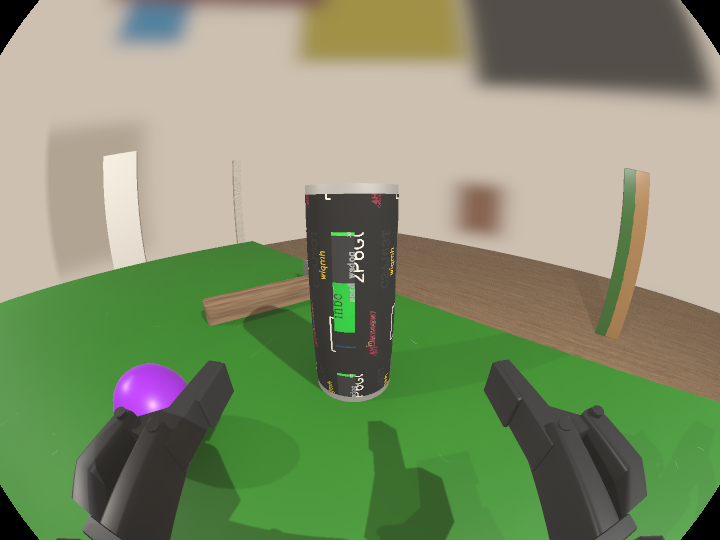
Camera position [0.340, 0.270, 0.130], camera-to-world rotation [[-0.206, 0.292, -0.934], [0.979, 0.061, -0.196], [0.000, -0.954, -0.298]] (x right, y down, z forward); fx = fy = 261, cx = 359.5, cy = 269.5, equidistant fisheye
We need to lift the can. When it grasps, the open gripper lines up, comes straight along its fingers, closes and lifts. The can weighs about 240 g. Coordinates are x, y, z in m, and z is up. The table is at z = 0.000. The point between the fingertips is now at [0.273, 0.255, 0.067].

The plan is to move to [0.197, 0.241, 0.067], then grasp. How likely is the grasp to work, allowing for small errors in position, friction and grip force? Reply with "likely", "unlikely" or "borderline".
likely
